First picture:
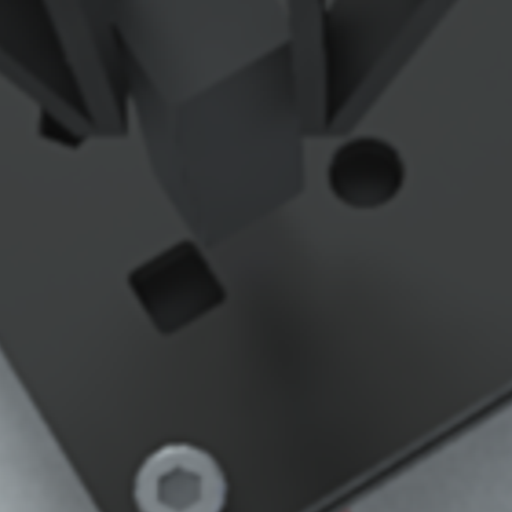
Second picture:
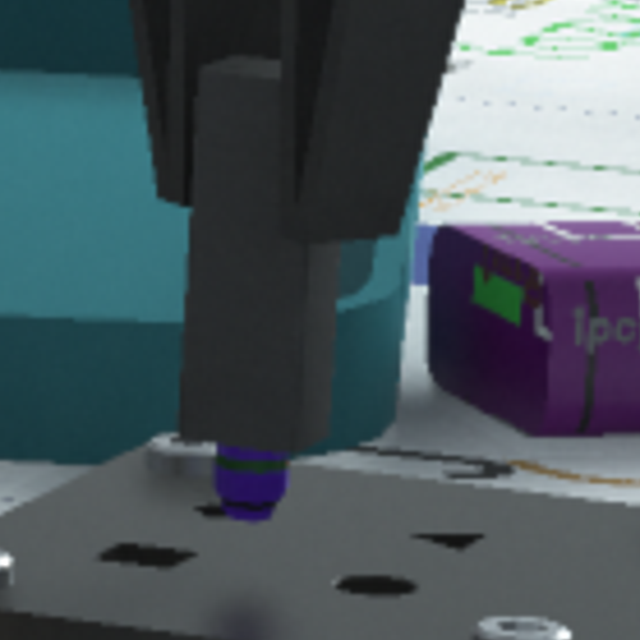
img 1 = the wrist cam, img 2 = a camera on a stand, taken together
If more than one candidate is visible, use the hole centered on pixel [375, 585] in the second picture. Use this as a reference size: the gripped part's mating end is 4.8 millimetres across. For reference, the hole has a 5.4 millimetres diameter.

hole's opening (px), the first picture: [366, 172]
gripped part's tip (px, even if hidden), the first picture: [233, 205]
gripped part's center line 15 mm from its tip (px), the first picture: [219, 122]
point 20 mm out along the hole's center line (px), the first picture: [361, 55]
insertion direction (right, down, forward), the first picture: [0.02, 0.25, 0.97]
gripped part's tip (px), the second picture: [248, 516]
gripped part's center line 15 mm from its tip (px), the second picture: [261, 290]
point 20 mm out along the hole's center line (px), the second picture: [391, 279]
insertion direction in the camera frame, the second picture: [-0.05, 0.99, 0.14]
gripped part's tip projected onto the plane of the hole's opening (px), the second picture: [246, 561]
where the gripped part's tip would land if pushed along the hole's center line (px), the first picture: [237, 219]
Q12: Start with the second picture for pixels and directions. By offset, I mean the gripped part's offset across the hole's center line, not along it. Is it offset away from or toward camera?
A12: Away
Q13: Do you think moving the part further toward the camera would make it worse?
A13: No
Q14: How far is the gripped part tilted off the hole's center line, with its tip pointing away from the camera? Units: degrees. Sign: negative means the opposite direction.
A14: 1.0
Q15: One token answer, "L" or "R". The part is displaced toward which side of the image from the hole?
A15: L
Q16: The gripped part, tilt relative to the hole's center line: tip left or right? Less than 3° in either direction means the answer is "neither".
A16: neither
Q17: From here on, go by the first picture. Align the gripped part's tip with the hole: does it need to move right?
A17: yes
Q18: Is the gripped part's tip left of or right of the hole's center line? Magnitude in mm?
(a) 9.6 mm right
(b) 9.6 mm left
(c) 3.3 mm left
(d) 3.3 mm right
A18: b
